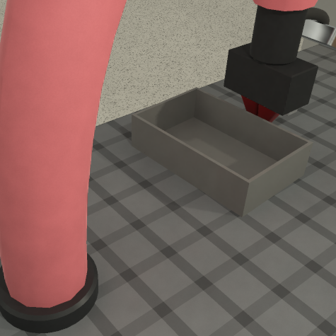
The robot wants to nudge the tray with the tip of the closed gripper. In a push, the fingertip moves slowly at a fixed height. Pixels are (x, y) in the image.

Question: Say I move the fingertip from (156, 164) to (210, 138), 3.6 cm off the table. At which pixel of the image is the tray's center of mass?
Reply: (215, 149)

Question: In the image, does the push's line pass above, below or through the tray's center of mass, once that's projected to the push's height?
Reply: Through it

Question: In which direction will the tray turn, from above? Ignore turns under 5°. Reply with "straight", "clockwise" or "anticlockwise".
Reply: straight
